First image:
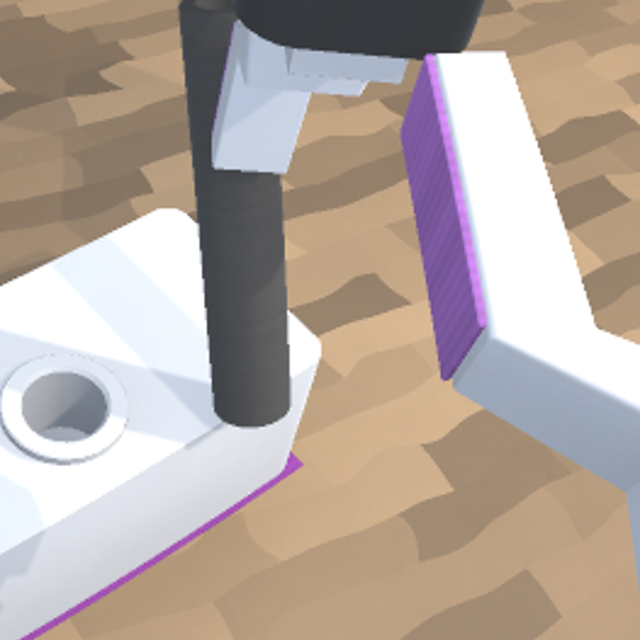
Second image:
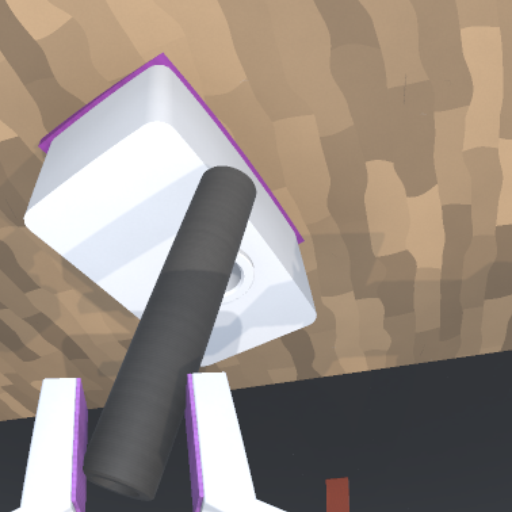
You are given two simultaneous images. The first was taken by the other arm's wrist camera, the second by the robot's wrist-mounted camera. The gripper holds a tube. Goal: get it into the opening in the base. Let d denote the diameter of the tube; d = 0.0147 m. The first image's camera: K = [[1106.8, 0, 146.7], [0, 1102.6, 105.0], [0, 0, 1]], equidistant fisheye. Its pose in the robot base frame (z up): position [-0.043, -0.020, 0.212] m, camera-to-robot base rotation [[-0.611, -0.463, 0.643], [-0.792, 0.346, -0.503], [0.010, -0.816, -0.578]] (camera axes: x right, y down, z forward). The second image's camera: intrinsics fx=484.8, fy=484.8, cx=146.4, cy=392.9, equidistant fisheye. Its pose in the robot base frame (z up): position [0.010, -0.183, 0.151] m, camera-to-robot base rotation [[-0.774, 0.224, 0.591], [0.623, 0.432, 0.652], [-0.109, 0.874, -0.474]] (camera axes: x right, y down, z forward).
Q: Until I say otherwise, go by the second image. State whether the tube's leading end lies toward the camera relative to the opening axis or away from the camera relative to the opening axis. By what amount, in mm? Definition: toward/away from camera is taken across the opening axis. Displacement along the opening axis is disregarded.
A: Toward, 35 mm
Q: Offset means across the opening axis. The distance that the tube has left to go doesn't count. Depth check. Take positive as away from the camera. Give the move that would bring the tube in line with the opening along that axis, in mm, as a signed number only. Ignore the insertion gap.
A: +35
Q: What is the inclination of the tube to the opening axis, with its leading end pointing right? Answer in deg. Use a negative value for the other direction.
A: 20
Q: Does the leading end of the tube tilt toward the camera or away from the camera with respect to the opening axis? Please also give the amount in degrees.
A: Toward, 6°
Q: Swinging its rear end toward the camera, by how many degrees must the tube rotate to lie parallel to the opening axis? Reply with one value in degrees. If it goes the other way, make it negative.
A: 6
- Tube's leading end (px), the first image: (252, 403)
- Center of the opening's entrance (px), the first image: (63, 403)
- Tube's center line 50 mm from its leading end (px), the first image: (236, 166)
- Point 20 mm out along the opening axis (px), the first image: (65, 339)
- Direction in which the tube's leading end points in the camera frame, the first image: [0.10, 0.92, 0.37]
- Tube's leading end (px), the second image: (228, 188)
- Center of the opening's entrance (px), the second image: (215, 278)
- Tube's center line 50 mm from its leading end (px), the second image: (166, 351)
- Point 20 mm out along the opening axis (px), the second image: (219, 327)
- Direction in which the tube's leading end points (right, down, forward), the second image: [0.33, -0.88, 0.35]
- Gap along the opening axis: 3 mm
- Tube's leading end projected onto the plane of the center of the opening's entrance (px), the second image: (227, 182)
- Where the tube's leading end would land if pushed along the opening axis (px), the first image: (250, 411)
